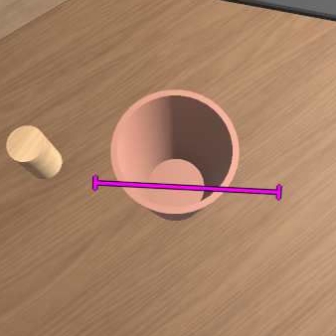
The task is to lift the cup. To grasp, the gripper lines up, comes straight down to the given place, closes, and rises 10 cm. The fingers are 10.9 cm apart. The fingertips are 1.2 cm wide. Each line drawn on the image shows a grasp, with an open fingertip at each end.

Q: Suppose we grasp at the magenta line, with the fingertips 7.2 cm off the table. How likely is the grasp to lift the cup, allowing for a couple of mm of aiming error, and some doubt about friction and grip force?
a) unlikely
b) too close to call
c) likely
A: c
